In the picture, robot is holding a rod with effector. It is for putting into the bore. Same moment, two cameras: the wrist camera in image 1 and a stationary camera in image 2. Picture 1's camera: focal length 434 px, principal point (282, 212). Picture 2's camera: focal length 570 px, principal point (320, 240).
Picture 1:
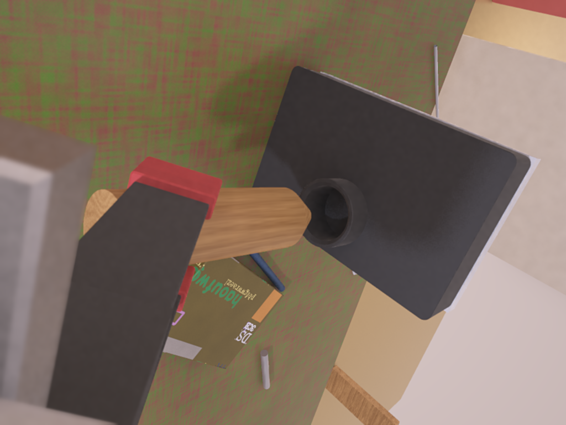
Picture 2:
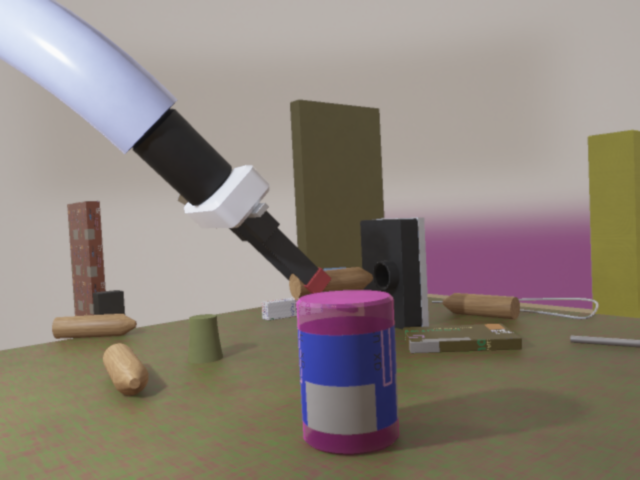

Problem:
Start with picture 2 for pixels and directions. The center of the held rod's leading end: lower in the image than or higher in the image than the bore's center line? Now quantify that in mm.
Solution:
0.1 mm lower

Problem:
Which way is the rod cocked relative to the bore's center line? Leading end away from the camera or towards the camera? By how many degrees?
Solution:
0°
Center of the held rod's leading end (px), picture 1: (304, 215)
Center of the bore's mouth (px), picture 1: (322, 213)
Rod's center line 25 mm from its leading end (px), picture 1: (267, 218)
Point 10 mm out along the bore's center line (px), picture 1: (310, 214)
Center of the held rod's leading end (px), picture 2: (370, 277)
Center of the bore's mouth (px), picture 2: (381, 276)
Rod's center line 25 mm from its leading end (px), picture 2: (352, 279)
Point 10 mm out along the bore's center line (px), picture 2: (373, 276)
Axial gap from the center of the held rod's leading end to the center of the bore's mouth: 14.2 mm
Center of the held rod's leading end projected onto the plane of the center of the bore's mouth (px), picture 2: (381, 276)
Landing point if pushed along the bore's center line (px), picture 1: (322, 213)
